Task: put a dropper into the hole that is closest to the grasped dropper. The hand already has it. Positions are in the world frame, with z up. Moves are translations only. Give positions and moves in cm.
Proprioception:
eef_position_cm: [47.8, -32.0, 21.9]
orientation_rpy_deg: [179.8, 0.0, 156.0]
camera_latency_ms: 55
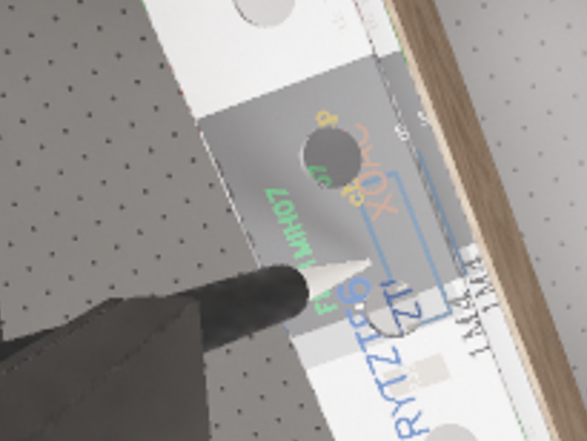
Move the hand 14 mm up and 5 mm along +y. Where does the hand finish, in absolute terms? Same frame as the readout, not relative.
[47.8, -31.5, 23.3]
